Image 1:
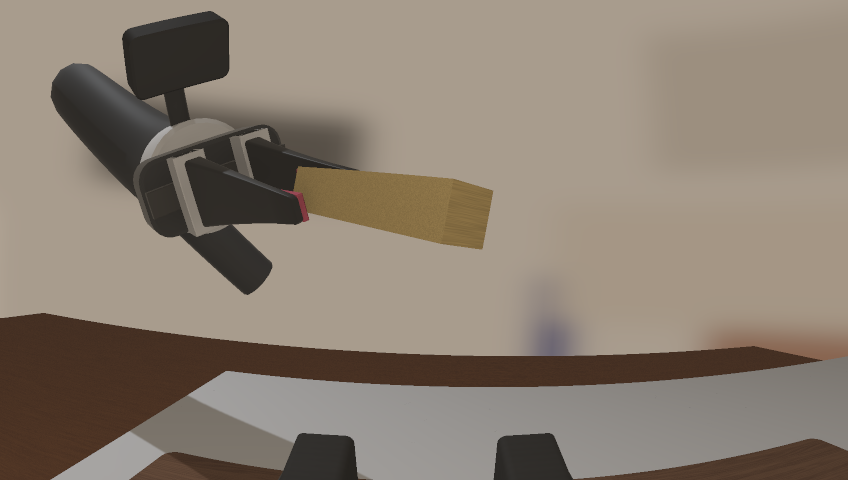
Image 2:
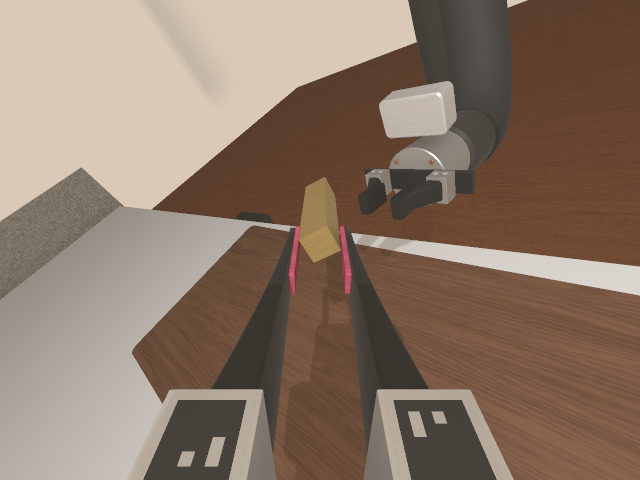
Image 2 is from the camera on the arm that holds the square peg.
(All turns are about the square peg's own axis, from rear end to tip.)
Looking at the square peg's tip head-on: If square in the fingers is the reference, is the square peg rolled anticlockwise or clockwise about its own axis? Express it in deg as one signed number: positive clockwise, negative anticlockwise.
28
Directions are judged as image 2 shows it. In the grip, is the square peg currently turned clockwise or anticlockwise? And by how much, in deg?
anticlockwise, 28°
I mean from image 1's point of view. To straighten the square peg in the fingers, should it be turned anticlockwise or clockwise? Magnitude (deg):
anticlockwise, 28°
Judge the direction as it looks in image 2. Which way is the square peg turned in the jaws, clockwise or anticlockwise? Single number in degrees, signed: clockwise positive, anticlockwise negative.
-28
